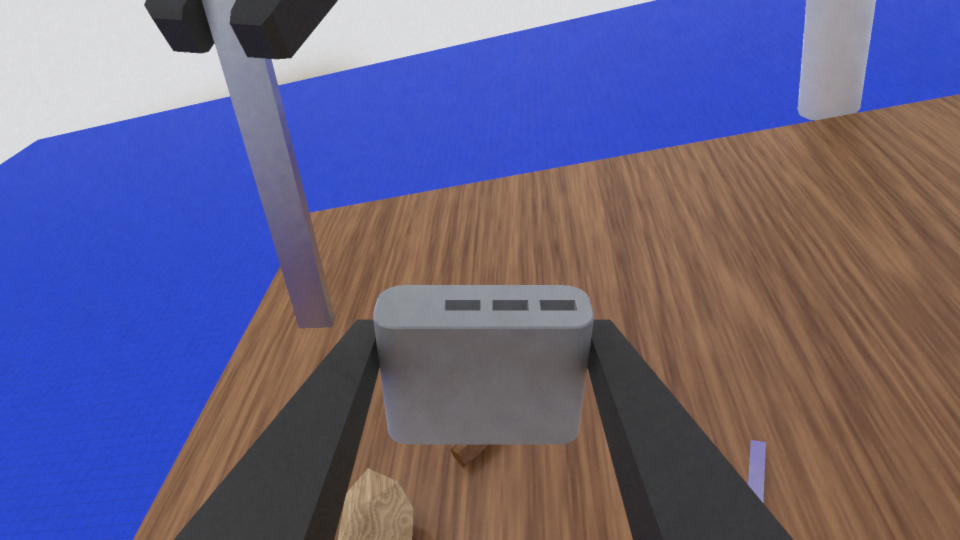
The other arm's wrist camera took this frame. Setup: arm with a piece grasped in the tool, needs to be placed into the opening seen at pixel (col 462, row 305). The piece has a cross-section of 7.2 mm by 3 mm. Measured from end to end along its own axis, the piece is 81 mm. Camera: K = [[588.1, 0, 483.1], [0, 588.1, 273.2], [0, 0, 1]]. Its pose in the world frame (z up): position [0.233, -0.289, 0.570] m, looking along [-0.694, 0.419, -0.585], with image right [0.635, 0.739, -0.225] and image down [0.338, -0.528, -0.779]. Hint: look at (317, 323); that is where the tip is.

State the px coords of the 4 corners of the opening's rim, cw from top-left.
(445, 299), (480, 299), (480, 310), (444, 310)

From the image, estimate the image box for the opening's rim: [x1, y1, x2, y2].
[444, 299, 480, 310]

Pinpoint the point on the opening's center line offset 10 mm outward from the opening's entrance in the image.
(461, 268)

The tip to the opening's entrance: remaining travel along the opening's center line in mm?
1.3 mm

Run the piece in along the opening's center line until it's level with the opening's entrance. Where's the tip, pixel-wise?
(318, 328)

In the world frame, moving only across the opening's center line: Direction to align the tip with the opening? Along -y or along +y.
+y

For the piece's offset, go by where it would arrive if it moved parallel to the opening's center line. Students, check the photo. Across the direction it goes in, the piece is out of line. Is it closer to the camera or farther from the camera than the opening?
Closer

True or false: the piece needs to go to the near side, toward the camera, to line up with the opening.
False

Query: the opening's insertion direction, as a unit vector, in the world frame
[-0.10, -0.21, -0.97]

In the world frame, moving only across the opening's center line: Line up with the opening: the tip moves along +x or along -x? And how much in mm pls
13.2 mm +x

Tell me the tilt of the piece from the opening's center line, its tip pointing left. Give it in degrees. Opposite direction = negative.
-3

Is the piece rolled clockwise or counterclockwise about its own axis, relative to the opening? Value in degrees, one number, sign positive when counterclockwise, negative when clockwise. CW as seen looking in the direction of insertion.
-1

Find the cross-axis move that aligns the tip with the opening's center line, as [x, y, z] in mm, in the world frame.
[13.2, 28.3, -7.5]

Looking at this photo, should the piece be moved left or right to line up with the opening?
It should be moved right.

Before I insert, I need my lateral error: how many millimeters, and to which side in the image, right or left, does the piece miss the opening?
32.0 mm, left

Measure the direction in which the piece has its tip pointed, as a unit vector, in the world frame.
[-0.10, -0.16, -0.98]

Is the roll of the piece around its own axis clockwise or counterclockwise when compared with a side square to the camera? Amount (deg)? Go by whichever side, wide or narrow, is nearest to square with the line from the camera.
23° clockwise

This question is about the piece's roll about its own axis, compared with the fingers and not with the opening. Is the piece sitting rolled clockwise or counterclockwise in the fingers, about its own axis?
counterclockwise

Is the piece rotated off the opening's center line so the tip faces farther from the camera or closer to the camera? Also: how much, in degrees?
1° farther

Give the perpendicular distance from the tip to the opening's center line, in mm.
32.1
